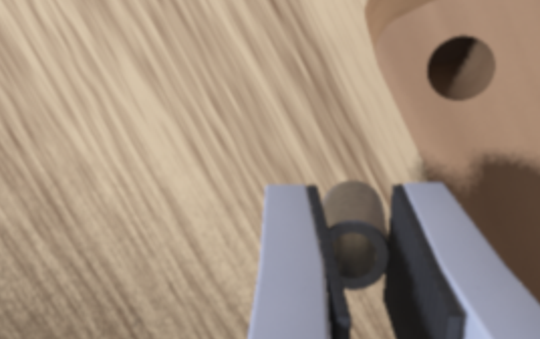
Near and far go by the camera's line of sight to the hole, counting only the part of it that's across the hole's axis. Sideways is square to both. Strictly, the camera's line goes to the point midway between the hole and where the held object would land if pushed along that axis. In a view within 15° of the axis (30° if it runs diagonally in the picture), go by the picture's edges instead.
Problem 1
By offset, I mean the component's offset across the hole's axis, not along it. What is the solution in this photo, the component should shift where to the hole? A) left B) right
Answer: B
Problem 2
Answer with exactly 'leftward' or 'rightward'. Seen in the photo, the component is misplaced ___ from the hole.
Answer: leftward
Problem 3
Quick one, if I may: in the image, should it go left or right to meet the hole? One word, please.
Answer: right
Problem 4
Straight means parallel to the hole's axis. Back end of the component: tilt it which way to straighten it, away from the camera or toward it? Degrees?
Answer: Away from the camera, 10°
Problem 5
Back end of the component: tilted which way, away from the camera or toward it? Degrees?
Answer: Toward the camera, 10°
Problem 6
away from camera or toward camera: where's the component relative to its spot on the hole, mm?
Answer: away from camera, 13.0 mm
